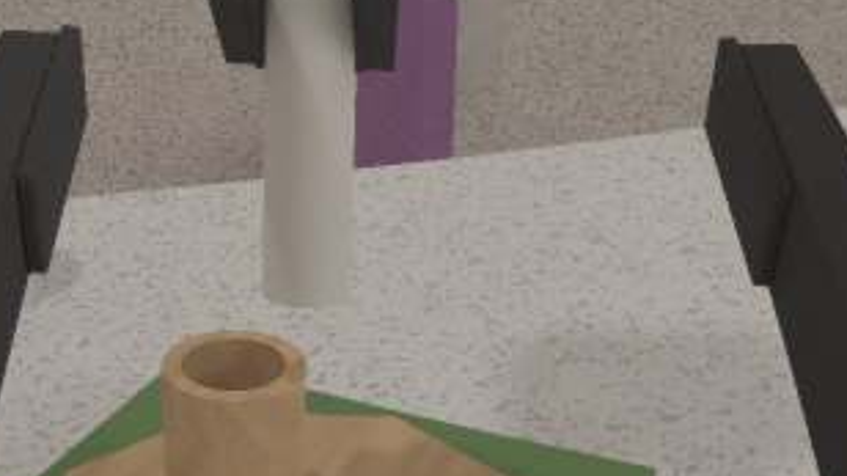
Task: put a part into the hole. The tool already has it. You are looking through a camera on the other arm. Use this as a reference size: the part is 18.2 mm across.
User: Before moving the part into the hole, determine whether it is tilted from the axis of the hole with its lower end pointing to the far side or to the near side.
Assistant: Near side
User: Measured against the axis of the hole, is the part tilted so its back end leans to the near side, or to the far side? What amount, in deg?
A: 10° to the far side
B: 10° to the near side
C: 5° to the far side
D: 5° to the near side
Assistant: C
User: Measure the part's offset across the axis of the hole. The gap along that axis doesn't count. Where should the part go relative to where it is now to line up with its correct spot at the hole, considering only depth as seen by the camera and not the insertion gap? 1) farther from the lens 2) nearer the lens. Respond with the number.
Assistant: 1
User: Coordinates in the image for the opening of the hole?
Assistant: (233, 364)
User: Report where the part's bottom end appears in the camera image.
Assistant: (305, 291)
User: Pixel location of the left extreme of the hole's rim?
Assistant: (180, 363)
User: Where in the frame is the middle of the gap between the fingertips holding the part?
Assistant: (312, 49)
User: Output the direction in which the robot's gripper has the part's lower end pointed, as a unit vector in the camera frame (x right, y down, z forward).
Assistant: [-0.01, 0.99, 0.16]
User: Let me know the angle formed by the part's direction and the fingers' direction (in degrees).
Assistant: 40°
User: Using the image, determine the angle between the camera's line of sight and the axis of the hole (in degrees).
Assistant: 60°
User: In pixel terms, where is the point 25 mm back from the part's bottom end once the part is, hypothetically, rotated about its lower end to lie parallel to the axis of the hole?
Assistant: (307, 181)
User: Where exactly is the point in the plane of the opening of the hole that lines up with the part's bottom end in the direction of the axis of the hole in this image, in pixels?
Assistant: (304, 385)
